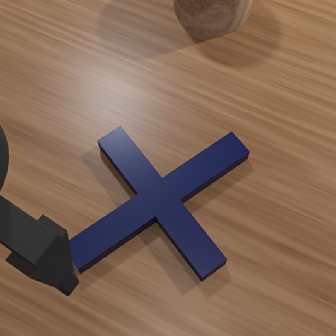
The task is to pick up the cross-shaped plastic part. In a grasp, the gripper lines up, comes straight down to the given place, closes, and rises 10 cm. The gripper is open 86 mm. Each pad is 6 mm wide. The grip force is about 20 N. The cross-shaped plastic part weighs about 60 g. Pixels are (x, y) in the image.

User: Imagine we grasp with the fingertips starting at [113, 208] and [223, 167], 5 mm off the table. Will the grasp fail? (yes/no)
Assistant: yes
